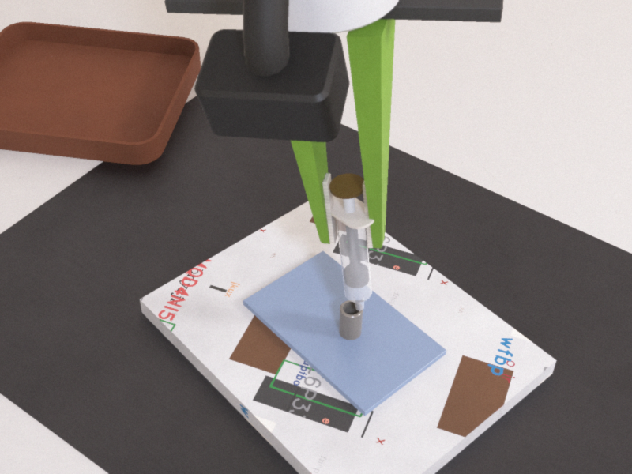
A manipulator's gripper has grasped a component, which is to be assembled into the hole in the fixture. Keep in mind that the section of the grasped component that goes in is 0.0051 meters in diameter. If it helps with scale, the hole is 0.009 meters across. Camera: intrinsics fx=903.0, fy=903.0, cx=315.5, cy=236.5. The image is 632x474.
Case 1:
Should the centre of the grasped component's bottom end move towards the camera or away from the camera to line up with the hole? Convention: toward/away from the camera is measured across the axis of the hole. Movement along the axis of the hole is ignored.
Away
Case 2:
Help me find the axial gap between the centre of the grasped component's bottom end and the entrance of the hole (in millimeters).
3
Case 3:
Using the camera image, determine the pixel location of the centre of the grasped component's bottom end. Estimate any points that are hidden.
(359, 307)
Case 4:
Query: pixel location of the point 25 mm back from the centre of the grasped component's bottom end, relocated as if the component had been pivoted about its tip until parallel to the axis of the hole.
(362, 274)
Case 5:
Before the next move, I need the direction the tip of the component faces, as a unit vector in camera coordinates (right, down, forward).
[0.10, 0.73, 0.68]
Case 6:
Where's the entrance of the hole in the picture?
(351, 308)
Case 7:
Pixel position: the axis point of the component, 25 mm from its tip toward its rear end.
(356, 274)
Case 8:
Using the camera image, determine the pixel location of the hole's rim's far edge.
(351, 301)
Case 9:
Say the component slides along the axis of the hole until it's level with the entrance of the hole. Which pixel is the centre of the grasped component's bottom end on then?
(359, 311)
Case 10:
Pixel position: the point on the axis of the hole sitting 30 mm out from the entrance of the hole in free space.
(353, 268)
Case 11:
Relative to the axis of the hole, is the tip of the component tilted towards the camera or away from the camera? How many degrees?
1° towards
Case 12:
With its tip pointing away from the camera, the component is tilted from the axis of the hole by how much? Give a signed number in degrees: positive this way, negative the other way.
-1
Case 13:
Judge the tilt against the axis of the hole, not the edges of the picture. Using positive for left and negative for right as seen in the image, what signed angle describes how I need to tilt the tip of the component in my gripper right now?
6°
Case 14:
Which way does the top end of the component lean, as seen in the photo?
Left
